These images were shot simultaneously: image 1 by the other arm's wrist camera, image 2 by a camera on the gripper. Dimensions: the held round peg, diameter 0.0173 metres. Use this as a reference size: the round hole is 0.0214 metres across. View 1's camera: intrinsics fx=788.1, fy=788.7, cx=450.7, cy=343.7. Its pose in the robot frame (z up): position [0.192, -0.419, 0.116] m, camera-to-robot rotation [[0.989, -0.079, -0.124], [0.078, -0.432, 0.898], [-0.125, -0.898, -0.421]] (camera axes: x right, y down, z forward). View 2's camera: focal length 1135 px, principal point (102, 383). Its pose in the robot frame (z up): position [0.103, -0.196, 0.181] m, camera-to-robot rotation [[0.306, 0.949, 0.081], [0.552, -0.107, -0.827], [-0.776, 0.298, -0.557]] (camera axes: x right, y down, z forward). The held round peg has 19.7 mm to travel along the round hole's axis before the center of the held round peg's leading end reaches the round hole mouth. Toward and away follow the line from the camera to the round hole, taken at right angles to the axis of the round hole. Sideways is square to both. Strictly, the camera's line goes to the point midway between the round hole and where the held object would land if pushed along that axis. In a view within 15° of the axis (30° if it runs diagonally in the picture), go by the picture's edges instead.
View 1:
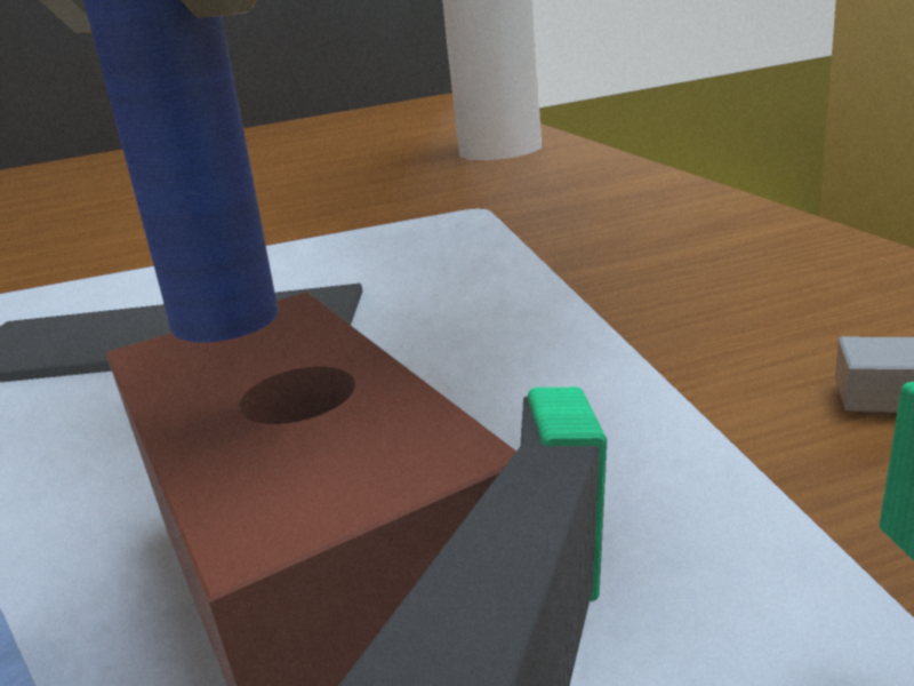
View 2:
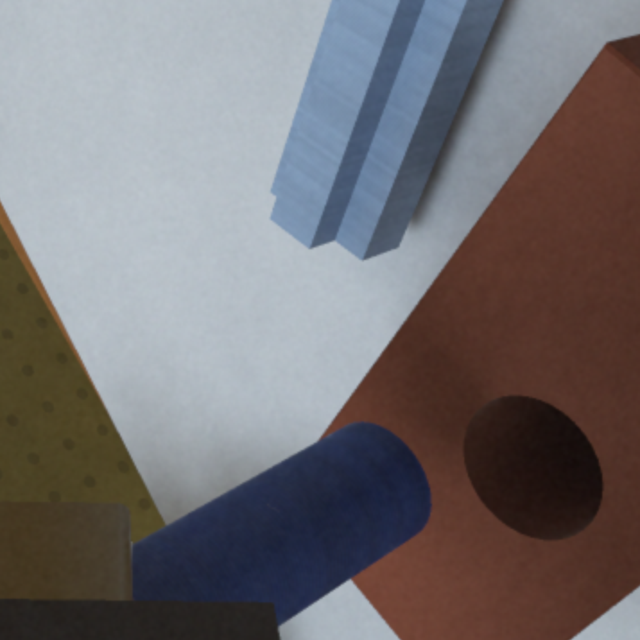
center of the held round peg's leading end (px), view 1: (225, 318)
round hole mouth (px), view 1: (297, 393)
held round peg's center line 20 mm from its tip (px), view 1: (198, 199)
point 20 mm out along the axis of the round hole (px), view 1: (273, 292)
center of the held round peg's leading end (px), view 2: (378, 481)
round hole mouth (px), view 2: (529, 468)
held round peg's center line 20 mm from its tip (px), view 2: (276, 543)
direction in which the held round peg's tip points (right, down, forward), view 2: [0.78, -0.35, 0.53]
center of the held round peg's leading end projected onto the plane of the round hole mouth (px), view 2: (464, 434)
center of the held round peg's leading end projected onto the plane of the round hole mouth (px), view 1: (252, 421)

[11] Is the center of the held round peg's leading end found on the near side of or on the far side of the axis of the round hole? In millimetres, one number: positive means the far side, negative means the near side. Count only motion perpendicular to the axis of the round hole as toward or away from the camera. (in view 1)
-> -6.2

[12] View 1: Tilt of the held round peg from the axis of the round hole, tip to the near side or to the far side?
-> far side

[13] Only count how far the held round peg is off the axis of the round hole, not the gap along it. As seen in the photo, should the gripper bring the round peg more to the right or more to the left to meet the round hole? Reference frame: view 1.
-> It should bring it more to the right.

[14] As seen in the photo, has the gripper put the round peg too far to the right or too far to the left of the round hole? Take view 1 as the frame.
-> It has put it too far to the left.
